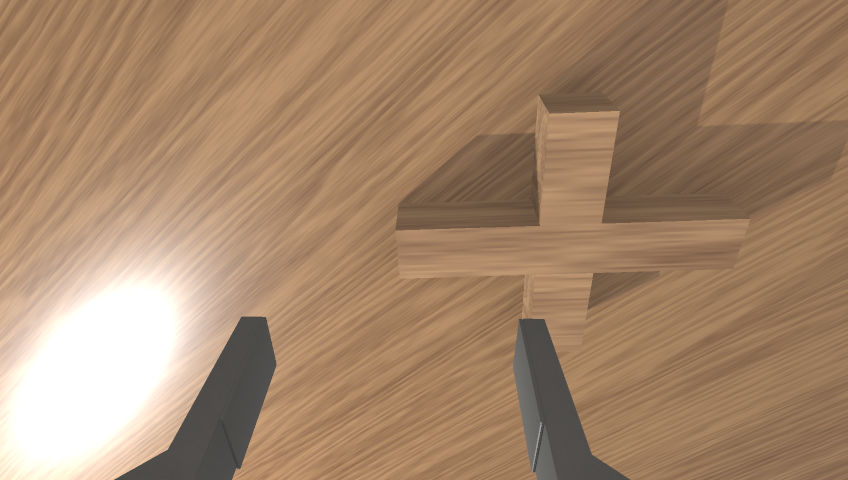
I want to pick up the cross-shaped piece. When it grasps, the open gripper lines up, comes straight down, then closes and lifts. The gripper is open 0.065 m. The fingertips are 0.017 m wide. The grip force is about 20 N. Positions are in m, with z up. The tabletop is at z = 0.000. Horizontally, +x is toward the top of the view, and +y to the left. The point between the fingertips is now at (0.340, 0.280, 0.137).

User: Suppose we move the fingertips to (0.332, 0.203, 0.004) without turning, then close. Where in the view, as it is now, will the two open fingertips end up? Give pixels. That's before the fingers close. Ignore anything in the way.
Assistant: (500, 163) and (633, 163)

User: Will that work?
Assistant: Yes

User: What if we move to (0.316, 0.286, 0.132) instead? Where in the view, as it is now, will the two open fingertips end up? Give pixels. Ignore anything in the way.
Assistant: (267, 387) and (484, 389)

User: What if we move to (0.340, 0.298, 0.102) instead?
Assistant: (245, 263) and (444, 265)
